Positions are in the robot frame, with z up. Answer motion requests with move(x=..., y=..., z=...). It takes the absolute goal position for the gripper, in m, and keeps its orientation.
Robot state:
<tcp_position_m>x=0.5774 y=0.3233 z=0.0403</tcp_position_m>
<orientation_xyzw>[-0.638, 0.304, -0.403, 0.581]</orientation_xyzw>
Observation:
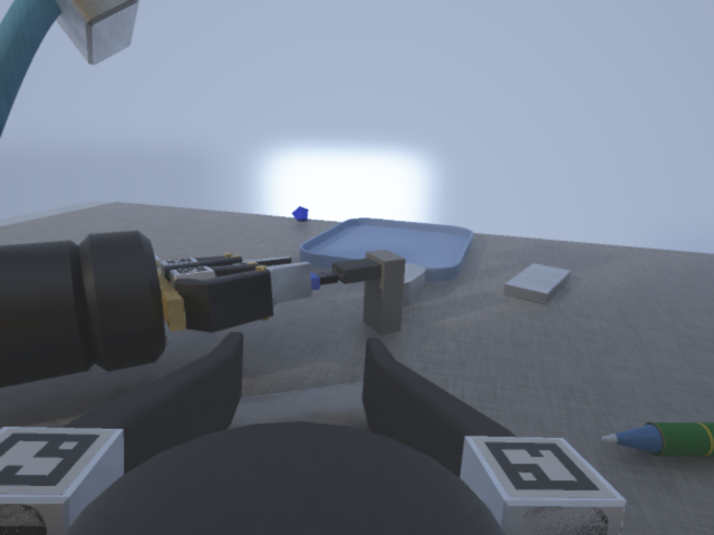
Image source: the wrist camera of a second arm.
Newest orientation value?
[-0.638, 0.304, -0.403, 0.581]
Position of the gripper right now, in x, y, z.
x=0.5774 y=0.3233 z=0.0403
